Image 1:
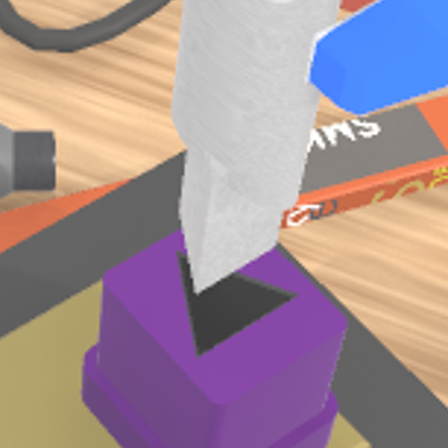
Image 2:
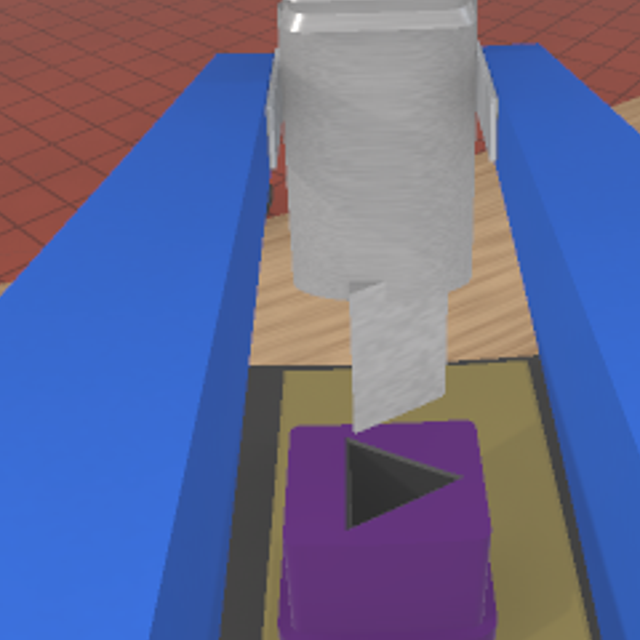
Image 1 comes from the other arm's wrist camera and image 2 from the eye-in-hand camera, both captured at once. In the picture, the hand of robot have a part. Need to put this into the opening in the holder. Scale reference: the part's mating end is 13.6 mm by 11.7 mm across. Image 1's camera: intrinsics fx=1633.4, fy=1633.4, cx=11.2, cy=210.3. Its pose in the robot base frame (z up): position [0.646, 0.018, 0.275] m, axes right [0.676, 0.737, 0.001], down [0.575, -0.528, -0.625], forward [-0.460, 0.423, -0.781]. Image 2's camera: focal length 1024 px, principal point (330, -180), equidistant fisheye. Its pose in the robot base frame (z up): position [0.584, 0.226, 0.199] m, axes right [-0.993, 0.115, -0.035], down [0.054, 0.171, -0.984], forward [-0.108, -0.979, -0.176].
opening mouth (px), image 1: (223, 300)
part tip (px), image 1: (216, 252)
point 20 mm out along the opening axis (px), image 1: (239, 208)
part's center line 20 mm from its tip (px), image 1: (233, 151)
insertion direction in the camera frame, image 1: [0.00, 0.63, 0.78]
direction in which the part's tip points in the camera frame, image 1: [0.00, 0.63, 0.78]
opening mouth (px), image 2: (385, 480)
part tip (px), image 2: (384, 399)
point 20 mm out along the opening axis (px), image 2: (384, 375)
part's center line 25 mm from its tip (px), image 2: (382, 246)
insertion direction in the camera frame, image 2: [0.03, 0.98, 0.18]
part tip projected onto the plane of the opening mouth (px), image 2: (385, 465)
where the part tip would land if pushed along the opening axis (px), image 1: (207, 310)

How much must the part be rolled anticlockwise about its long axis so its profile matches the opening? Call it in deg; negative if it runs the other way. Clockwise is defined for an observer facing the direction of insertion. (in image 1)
0

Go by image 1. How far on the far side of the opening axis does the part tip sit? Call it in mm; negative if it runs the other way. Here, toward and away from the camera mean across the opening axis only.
-2.1

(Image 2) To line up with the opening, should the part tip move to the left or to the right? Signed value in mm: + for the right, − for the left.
0.0
